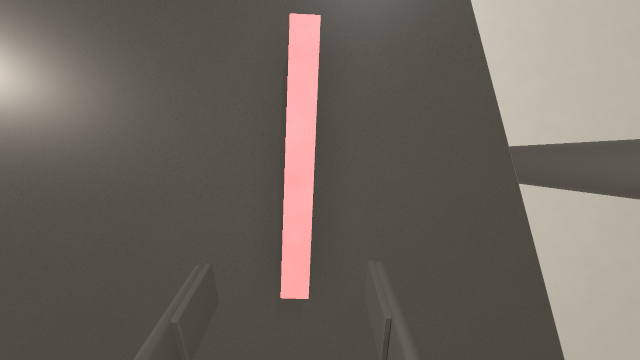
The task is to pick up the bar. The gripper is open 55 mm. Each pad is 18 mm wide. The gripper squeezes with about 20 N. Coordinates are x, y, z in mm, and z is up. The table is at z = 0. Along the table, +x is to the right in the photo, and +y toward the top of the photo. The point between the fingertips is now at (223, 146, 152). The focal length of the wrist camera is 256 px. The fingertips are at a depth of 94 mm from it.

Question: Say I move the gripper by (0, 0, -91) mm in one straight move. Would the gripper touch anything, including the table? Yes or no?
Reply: No

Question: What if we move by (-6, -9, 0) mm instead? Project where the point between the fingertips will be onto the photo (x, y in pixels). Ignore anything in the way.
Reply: (276, 305)

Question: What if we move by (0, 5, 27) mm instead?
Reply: (280, 314)

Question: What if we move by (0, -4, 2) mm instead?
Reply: (290, 294)

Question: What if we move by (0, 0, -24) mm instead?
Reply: (296, 256)

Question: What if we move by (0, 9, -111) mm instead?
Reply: (305, 203)

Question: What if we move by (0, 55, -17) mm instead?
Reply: (294, 134)
